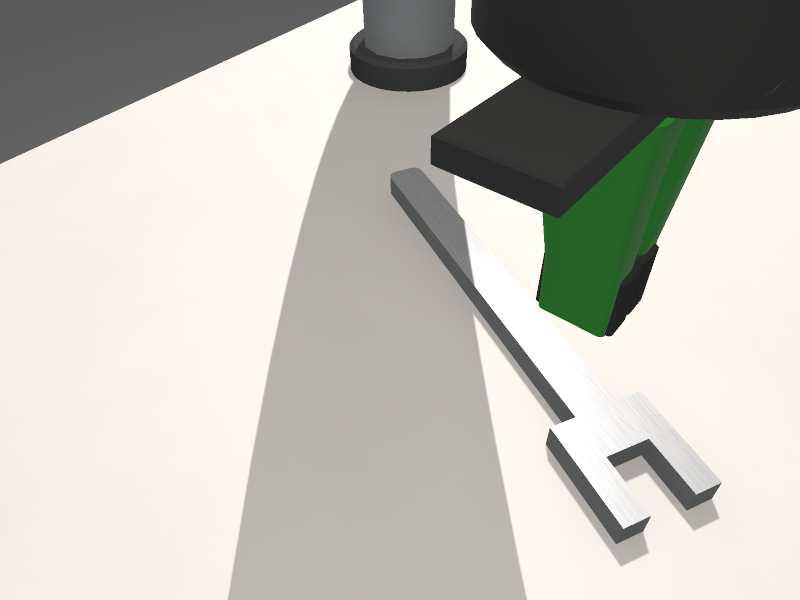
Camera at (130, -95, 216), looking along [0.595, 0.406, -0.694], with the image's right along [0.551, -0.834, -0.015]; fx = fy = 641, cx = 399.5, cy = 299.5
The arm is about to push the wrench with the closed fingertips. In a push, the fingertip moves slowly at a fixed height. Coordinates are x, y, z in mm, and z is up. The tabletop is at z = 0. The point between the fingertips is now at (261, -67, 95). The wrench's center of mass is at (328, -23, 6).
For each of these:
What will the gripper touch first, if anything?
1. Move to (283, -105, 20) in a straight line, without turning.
Nothing
